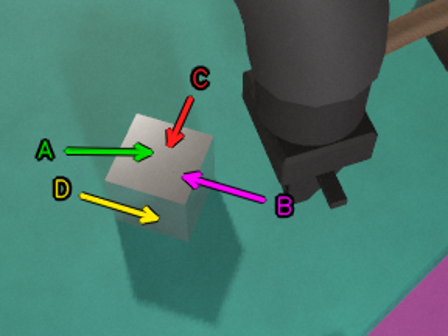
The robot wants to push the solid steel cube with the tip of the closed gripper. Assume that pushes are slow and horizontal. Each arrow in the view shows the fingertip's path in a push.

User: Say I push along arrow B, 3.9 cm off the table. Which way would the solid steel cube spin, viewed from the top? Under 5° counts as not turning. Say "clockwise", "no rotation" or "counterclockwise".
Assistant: no rotation
